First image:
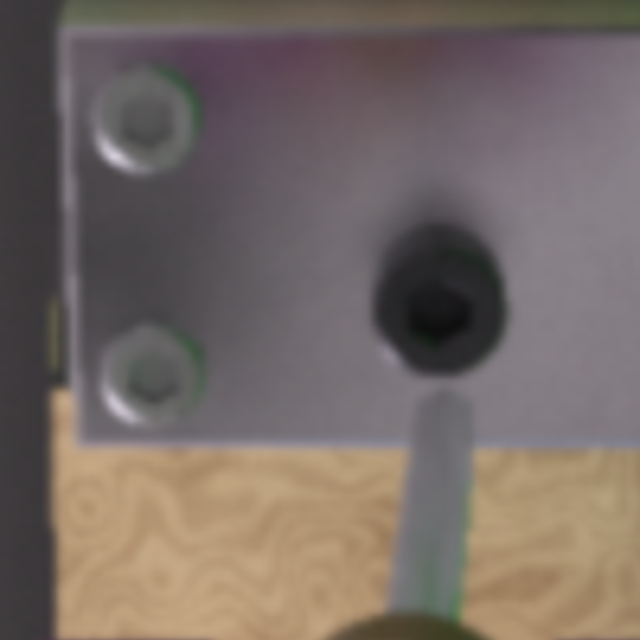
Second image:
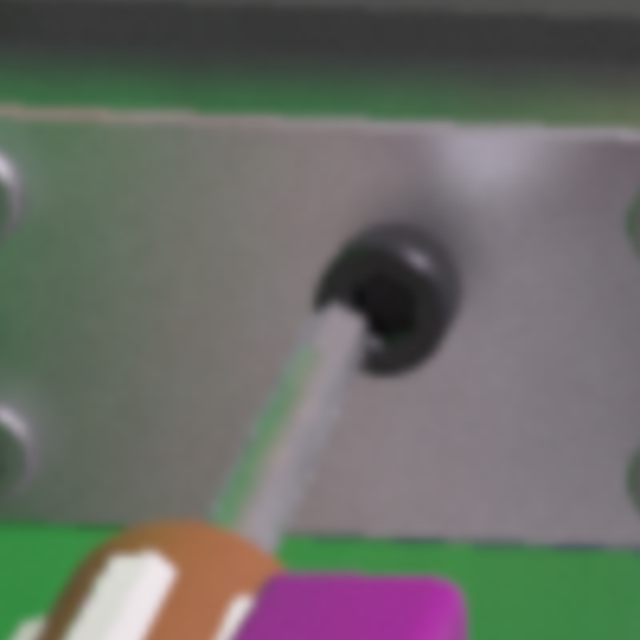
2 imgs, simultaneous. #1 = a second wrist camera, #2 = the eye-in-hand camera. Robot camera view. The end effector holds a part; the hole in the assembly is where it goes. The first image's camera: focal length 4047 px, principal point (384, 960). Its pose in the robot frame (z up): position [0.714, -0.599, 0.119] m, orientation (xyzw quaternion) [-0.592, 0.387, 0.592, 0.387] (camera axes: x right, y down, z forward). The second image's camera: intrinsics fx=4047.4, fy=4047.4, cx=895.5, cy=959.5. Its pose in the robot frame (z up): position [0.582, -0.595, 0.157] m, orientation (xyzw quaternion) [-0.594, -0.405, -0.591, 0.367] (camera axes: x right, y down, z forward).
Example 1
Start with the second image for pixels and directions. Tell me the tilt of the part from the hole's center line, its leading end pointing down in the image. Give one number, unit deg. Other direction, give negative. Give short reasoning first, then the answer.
Leading end at (336, 335)
50 mm back along its center line: (202, 613)
If it were straight, that would be at (153, 592)
The difference has a component of 20.8 px down in the image
At about 20.06 px/mm, that's 20.8 / 20.06 = 1.0 mm
Its back end leans asin(1.0 / 50) = 1° that way, so its leading end points up in the image
Answer: -1
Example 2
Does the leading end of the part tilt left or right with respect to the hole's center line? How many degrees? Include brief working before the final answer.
Leading end at (336, 335)
50 mm back along its center line: (202, 613)
If it were straight, that would be at (153, 592)
The difference has a component of 47.1 px right
At about 20.75 px/mm, that's 47.1 / 20.75 = 2.3 mm
Its back end leans asin(2.3 / 50) = 3° that way, so its leading end points left
Answer: left, 3°
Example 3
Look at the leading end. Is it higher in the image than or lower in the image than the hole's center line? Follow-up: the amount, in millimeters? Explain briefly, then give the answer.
Leading end at (336, 335), hole at (380, 311)
Gap along the axis ≈ 14.8 mm
Pushed straight in, it lands at (377, 277)
Its miss has a component of 34.3 px up in the image
Scale that way ≈ 15.77 px/mm
Offset = 34.3 / 15.77 = 2.2 mm
Answer: higher, 2.2 mm
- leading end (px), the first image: (445, 416)
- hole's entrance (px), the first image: (439, 314)
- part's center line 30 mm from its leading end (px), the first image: (427, 572)
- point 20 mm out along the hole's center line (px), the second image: (324, 394)
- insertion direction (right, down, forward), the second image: [0.05, -0.39, 0.92]
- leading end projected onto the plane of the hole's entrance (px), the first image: (442, 348)
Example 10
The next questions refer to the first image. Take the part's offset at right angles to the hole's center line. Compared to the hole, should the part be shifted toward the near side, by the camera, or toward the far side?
Toward the near side, 2.2 mm.
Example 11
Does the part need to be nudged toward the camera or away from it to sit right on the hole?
Toward it
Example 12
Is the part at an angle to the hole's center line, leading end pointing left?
no
